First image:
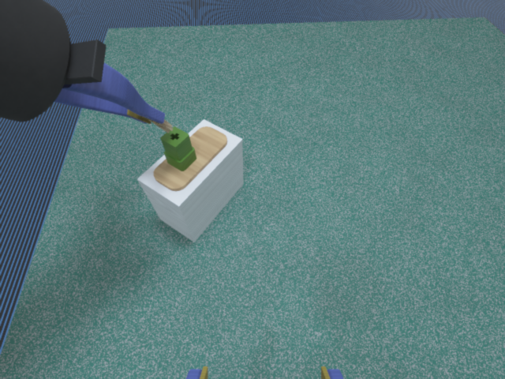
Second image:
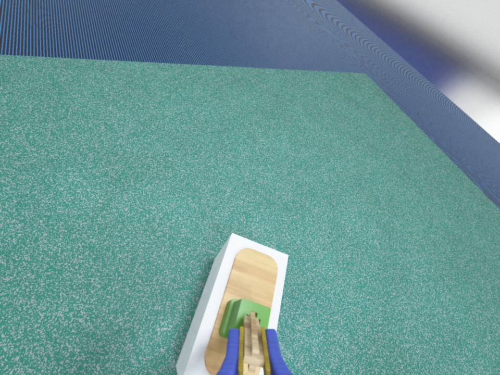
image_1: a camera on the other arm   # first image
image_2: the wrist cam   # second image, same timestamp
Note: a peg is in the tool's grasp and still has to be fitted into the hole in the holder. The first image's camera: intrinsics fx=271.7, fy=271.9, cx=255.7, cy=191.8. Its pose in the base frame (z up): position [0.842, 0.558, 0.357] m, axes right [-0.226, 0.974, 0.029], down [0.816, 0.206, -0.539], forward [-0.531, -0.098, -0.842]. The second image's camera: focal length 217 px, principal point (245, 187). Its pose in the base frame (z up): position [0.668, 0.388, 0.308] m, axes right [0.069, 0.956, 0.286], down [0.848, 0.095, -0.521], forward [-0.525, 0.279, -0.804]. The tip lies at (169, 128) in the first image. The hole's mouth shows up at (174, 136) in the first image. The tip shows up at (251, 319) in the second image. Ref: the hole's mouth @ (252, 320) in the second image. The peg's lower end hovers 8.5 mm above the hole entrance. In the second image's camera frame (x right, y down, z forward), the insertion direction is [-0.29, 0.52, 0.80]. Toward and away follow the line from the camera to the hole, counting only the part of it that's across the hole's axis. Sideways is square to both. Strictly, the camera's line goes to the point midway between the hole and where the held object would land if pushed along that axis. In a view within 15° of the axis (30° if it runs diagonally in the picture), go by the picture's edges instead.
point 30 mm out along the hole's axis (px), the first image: (167, 113)
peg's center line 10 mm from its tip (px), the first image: (162, 124)
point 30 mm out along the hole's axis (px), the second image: (270, 319)
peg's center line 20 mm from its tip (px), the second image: (252, 335)
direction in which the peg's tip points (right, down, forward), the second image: [0.00, 0.18, 0.98]
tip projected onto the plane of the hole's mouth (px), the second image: (247, 319)
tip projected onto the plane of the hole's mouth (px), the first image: (171, 135)

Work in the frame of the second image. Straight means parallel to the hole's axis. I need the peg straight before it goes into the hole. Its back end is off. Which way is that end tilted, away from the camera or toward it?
Toward the camera.

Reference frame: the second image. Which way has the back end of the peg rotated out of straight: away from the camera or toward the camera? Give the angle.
Toward the camera, 19°

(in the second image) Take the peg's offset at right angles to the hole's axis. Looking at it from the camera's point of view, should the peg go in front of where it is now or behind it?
behind

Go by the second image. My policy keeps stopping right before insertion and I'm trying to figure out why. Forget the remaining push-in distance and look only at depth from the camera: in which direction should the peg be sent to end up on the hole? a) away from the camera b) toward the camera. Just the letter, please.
a

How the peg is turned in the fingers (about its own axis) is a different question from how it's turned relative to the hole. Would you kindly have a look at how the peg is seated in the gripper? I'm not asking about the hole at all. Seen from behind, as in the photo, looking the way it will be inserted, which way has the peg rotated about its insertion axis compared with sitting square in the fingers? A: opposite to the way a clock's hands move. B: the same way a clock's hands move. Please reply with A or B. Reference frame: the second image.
B

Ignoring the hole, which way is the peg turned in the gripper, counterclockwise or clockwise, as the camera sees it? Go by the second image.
It's turned clockwise in the gripper.

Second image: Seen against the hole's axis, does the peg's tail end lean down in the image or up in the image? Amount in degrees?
21° down

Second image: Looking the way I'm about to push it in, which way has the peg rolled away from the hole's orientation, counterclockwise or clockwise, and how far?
Counterclockwise, 7°.

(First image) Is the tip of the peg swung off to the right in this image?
Yes.

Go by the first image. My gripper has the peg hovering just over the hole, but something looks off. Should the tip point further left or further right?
Further left.

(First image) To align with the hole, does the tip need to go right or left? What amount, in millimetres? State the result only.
3 mm right
